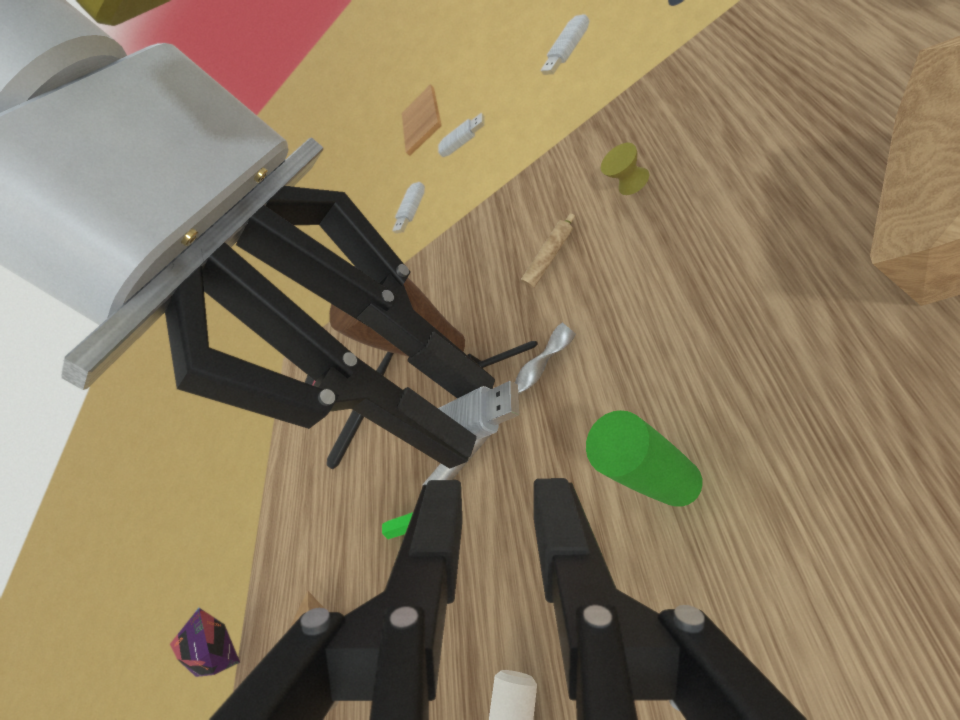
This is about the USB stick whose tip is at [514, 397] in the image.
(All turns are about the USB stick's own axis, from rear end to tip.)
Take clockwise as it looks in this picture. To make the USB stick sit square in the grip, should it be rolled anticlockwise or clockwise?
Clockwise

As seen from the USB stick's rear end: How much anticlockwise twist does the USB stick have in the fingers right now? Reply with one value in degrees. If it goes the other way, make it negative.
-18

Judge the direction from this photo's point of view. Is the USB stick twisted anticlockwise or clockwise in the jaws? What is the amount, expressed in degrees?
Anticlockwise, 18°

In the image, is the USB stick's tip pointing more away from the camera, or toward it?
Toward
